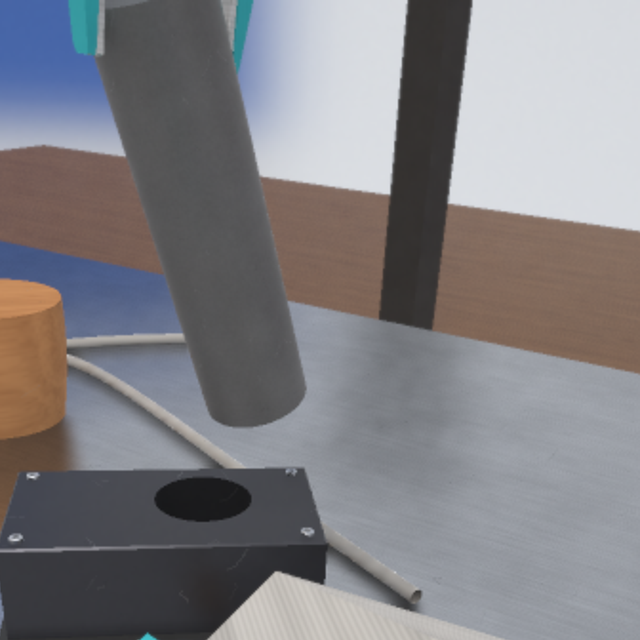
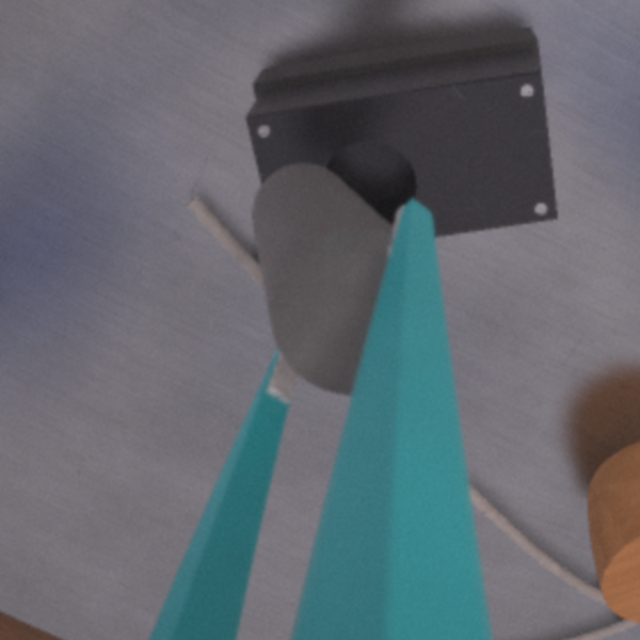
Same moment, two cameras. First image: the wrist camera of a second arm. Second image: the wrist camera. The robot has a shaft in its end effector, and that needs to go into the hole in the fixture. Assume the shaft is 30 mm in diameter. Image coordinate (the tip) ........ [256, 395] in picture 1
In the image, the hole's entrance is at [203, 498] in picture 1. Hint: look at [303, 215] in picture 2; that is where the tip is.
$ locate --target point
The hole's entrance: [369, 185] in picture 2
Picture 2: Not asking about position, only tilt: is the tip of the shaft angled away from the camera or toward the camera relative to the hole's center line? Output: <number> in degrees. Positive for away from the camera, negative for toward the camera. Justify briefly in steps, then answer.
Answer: Tip at [303, 215]
50 mm back along its center line: [321, 249]
If it were straight, that would be at [277, 301]
The difference has a component of 54.7 px toward the camera
At about 3.72 px/mm, that's 54.7 / 3.72 = 14.7 mm
Its tail end leans asin(14.7 / 50) = 17° that way, so its tip points away from the camera
Final answer: 17
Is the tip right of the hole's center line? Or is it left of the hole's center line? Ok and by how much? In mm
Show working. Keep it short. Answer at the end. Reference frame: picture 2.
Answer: Tip at [303, 215], hole at [369, 185]
Gap along the axis ≈ 38.1 mm
Pushed straight in, it lands at [318, 167]
Its miss has a component of 54.4 px left
Scale that way ≈ 3.02 px/mm
Offset = 54.4 / 3.02 = 18.0 mm
Final answer: Left, 18.0 mm
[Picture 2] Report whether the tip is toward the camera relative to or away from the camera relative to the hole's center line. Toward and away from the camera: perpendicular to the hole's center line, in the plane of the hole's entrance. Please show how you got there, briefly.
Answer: Picture 2: tip at [303, 215], hole at [369, 185]
Picture 1: tip at [256, 395], hole at [203, 498]
Let g be the gap along the axis, d the offset away from picture 2's camera, and s the offset to the right in picture 2
s ≈ -18.0 mm
In picture 2 it looks 11.3 mm out along the axis: 0.38 g + 0.92 d + 0.08 s = 11.3
In picture 1 it looks 29.9 mm out along the axis: 0.89 g + 0.43 d + 0.17 s = 29.9
Solving: g = 37.9 mm, d = -1.8 mm
Final answer: Toward
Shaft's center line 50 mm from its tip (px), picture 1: [212, 235]
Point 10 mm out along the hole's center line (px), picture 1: [202, 470]
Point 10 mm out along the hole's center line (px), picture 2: [367, 197]
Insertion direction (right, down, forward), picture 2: [-0.09, -0.39, 0.92]
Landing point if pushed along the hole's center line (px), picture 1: [254, 510]
